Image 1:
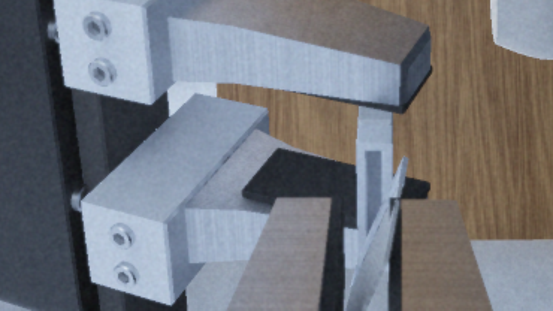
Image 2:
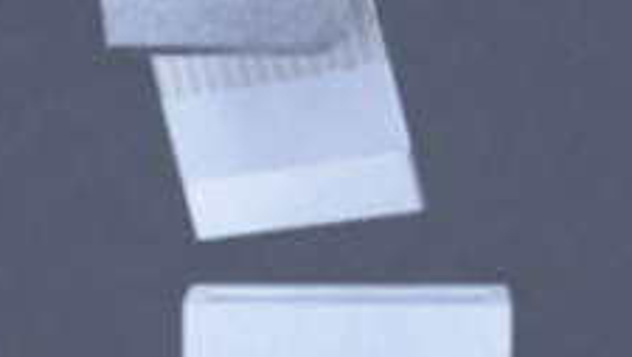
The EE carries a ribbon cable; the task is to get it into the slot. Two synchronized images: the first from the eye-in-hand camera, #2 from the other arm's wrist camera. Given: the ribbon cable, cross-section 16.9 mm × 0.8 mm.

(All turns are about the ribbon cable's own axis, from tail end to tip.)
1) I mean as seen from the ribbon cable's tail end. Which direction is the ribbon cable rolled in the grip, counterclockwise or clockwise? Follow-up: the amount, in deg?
23° clockwise
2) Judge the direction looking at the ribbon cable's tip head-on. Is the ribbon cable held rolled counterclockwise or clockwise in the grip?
Counterclockwise
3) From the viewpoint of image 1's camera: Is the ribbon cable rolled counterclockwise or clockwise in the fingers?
Clockwise
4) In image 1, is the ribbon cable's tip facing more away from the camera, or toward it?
Away
